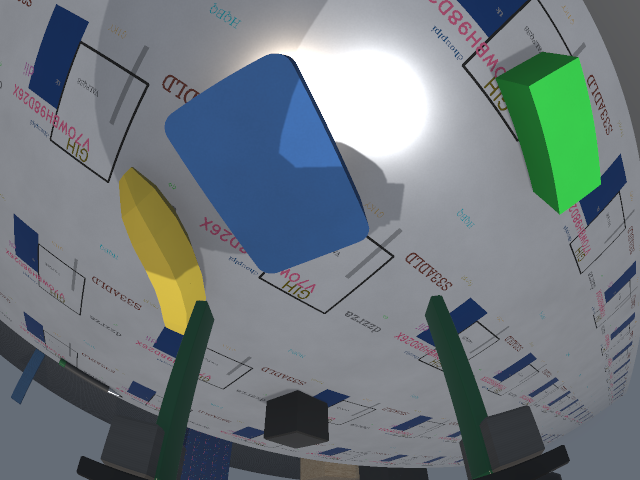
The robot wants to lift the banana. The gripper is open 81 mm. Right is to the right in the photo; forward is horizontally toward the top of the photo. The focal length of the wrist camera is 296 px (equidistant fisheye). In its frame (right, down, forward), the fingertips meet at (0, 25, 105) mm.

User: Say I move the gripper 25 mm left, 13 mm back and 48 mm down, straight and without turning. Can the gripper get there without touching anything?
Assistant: No
